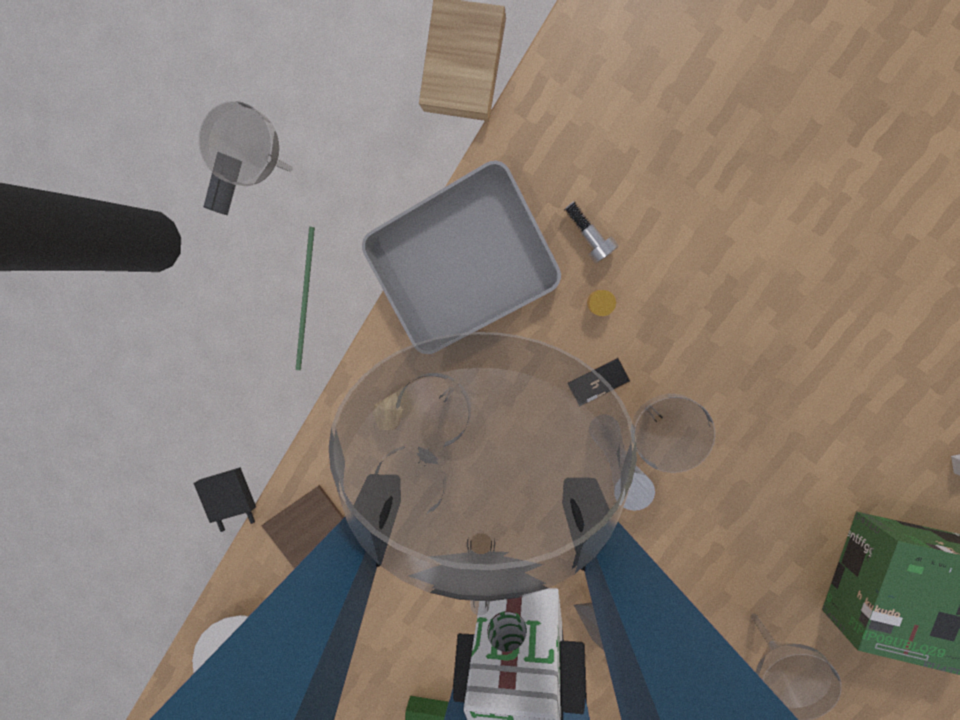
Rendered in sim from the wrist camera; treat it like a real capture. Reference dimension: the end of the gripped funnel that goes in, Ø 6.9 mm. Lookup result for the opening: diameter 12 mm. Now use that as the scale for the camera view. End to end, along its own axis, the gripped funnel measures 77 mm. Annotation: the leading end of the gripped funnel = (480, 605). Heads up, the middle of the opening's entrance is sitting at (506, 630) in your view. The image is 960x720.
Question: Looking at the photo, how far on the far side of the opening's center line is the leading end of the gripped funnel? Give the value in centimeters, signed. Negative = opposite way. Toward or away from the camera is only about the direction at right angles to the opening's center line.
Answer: 0.18

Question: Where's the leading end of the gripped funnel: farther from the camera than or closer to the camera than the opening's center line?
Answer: Farther

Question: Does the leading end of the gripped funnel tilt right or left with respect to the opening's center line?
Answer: Left

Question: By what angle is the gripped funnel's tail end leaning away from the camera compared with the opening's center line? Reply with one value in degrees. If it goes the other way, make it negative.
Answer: -9

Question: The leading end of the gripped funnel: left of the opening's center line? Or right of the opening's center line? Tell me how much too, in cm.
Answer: 0.57 cm left
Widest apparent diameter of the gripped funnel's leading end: 20 px
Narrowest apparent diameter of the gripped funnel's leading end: 19 px
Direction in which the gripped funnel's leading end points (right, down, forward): [-0.01, 0.76, 0.65]

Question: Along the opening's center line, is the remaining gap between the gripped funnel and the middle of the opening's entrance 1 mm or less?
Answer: No
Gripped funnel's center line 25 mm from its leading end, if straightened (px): (465, 552)
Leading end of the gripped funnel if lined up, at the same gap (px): (500, 604)
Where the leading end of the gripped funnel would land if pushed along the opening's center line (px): (487, 630)
